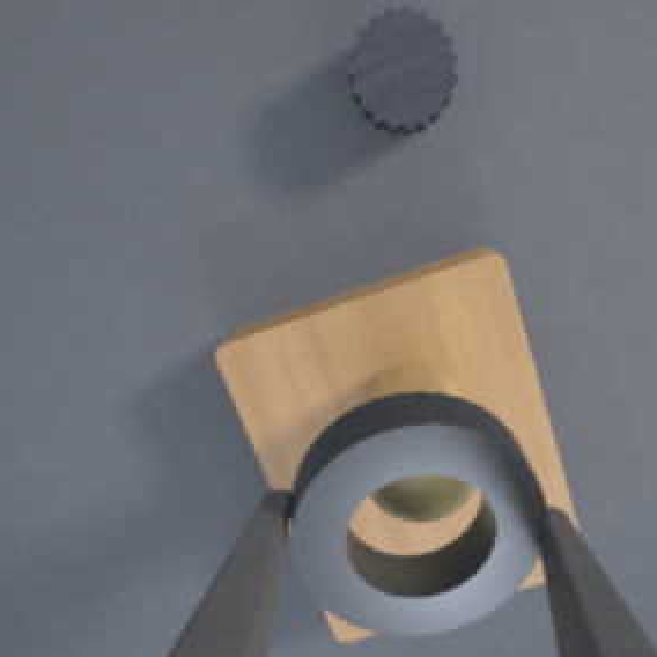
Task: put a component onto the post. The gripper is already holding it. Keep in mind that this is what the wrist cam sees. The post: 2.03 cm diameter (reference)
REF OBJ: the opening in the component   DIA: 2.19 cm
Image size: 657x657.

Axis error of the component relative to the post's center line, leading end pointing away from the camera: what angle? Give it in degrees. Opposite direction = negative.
-11

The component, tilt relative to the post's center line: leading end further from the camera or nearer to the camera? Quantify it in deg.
11 degrees nearer
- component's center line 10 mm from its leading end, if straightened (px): (415, 526)
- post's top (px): (422, 473)
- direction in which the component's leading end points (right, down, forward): [-0.14, -0.50, 0.85]

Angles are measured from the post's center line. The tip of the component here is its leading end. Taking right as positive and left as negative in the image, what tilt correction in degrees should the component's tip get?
4°

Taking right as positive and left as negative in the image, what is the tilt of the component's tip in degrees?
-4°

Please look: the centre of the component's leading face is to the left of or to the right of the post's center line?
left
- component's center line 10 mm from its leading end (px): (421, 536)
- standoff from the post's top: 11.6 mm
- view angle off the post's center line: 21 degrees
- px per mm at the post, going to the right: 5.9
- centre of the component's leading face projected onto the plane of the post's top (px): (410, 472)
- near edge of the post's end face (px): (416, 428)
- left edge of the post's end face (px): (374, 479)

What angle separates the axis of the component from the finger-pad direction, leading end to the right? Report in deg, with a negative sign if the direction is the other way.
-6
